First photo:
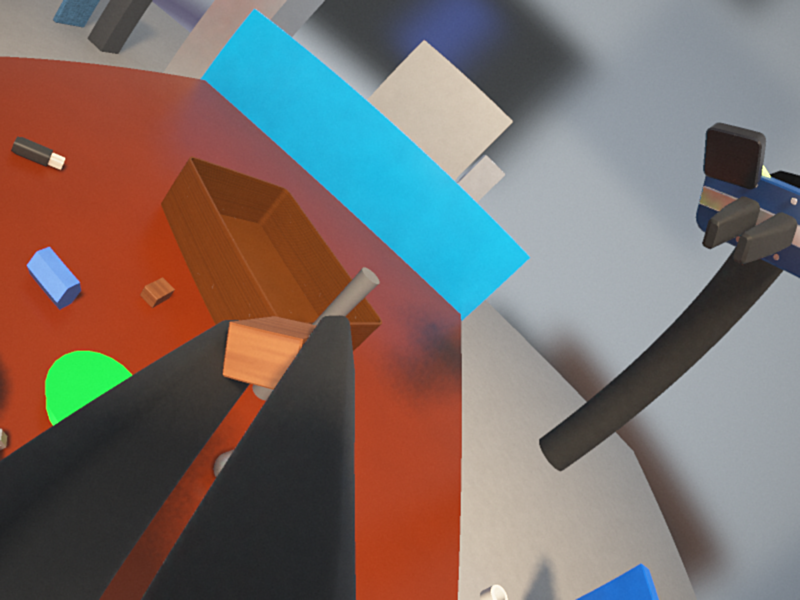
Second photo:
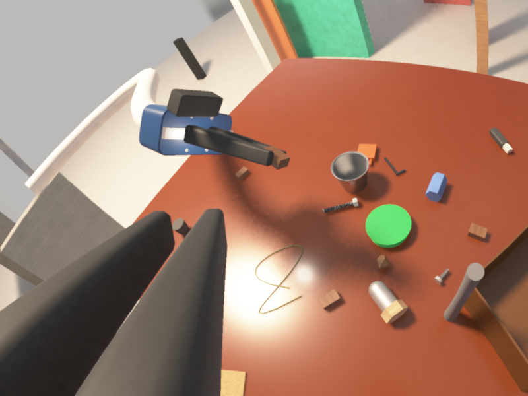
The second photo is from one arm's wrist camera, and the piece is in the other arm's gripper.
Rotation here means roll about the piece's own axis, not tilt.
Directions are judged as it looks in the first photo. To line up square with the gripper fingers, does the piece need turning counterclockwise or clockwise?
Counterclockwise
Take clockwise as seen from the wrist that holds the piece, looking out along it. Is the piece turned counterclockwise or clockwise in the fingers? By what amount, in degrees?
Clockwise, 14°
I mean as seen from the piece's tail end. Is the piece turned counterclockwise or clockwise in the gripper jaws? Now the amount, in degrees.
Clockwise, 14°
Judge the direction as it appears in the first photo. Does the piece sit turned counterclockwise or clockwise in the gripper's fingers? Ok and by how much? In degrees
Clockwise, 14°
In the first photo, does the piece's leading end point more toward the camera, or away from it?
Away
